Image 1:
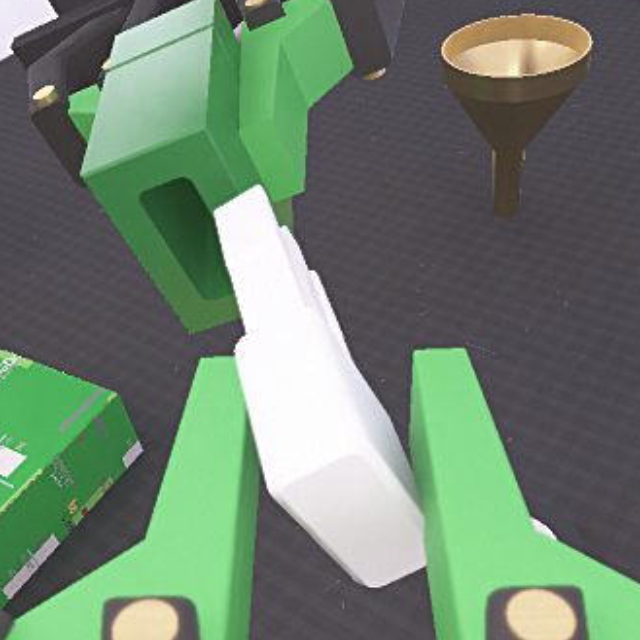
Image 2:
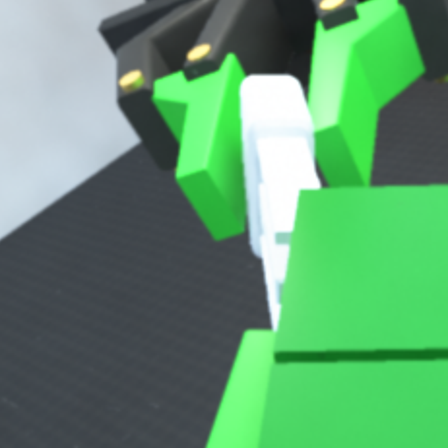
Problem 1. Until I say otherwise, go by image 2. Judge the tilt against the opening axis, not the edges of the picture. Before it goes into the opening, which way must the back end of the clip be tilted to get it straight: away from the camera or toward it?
The back end must be tilted 2° toward the camera.
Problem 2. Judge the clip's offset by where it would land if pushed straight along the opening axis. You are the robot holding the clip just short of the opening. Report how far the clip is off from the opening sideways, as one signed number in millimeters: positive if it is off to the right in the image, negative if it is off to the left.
-10.5 mm
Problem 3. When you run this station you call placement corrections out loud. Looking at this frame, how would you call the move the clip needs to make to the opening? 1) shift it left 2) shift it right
2
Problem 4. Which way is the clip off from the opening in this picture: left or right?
left
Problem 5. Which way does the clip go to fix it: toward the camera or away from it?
Toward the camera, 2.4 mm.
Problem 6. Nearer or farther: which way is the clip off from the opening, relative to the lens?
Farther
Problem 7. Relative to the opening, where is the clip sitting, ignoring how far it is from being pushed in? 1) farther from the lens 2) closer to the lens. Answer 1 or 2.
1
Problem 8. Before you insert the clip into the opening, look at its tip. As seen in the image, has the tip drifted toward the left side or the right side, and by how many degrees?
The right side, 10 degrees
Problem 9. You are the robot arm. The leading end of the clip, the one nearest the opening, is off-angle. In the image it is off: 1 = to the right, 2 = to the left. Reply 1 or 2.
1
